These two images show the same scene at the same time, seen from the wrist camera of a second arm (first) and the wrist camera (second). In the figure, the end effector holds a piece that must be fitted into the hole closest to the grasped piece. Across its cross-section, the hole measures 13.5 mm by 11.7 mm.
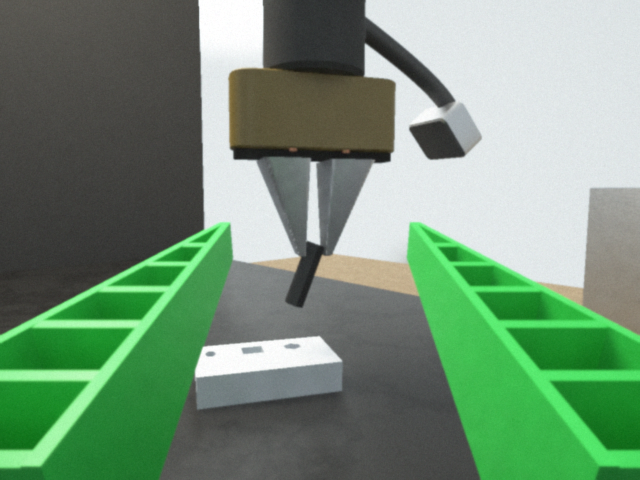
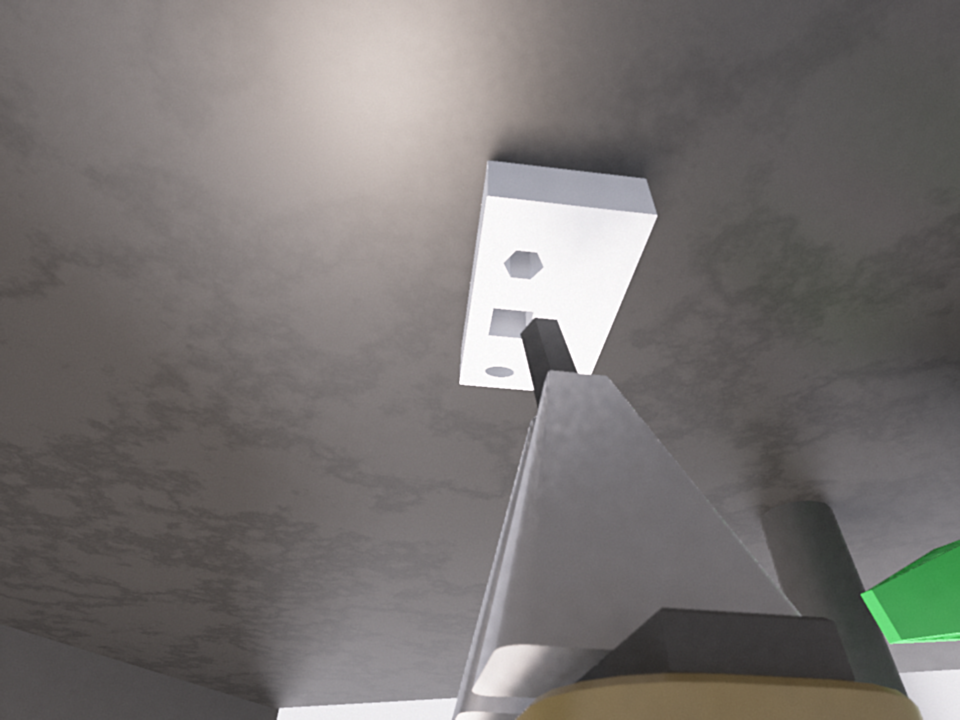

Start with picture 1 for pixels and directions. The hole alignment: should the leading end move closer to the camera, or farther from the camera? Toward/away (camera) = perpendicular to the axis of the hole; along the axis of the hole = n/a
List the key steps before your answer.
Picture 1: leading end at (293, 304), hole at (292, 346)
Picture 2: leading end at (542, 336), hole at (523, 265)
Let g be the gap along the axis, d the offset away from picture 1's camera, and s the offset to the right in picture 1
s ≈ 1.0 mm
In picture 1 it looks 27.0 mm out along the axis: 0.94 g + 0.33 d = 27.0
In picture 2 it looks 4.4 mm across the axis (right is positive): -0.9 d + 0.43 s = 4.4
Solving: g = 30.3 mm, d = -4.4 mm
Answer: farther

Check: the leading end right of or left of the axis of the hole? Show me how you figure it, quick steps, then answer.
Leading end at (293, 304), hole at (292, 346)
Gap along the axis ≈ 30.2 mm
Pushed straight in, it lands at (293, 348)
Its miss has a component of 1.4 px right
Scale that way ≈ 1.48 px/mm
Offset = 1.4 / 1.48 = 0.9 mm
Answer: right

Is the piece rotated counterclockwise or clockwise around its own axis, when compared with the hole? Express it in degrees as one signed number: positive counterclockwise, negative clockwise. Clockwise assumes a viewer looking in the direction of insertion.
-1

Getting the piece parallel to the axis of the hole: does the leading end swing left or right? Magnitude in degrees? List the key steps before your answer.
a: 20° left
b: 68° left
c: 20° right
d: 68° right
Leading end at (293, 304)
30 mm back along its center line: (309, 262)
If it were straight, that would be at (293, 259)
The difference has a component of 15.8 px right
At about 1.51 px/mm, that's 15.8 / 1.51 = 10.5 mm
Its rear end leans asin(10.5 / 30) = 20° that way, so its leading end points left
Answer: c

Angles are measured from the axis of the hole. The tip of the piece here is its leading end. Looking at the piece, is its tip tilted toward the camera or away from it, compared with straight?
toward

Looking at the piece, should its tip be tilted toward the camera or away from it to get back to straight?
away
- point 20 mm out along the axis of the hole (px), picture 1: (292, 317)
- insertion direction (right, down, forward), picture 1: [0.00, 0.99, 0.10]
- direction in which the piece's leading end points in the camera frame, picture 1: [-0.35, 0.94, 0.01]
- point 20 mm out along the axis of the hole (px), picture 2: (525, 309)
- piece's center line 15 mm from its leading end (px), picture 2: (550, 361)
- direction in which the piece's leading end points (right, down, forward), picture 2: [-0.05, -0.49, 0.87]
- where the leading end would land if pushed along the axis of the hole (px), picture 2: (537, 266)
